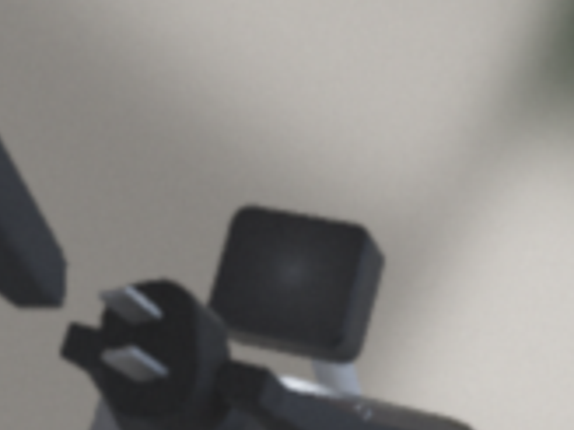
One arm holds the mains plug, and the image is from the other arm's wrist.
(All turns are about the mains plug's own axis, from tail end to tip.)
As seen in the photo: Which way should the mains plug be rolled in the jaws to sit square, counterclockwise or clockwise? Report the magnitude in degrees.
Clockwise, 23 deg
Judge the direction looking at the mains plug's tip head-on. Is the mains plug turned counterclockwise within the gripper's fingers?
Yes
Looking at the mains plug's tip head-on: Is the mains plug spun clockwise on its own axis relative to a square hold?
No
